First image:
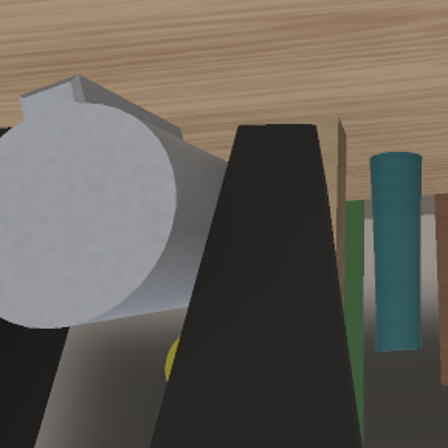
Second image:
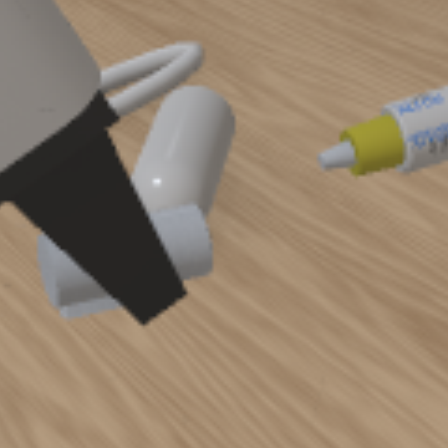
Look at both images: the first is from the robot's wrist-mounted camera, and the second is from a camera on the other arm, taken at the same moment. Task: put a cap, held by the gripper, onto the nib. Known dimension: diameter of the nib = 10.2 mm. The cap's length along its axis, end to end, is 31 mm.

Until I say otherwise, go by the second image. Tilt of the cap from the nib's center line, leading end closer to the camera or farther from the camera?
Farther
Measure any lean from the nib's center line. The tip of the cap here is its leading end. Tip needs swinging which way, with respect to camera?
Toward the camera.
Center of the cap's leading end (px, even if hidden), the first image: (204, 230)
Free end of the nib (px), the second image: (321, 162)
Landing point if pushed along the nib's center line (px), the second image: (313, 204)
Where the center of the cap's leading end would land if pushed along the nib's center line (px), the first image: (254, 258)
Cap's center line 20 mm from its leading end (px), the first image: (130, 219)
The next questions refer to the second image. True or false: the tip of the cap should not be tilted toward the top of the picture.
False
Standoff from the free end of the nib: 24 mm
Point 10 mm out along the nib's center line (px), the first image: (160, 364)
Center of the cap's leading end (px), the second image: (201, 239)
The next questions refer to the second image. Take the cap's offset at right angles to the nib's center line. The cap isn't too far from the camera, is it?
Yes, it is.
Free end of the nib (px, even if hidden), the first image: (186, 363)
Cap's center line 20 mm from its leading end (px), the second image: (102, 260)
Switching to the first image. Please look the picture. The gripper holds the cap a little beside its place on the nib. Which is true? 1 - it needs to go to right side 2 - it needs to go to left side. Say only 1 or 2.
2
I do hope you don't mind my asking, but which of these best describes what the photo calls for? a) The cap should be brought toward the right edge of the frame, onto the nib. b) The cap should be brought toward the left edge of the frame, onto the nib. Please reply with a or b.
b
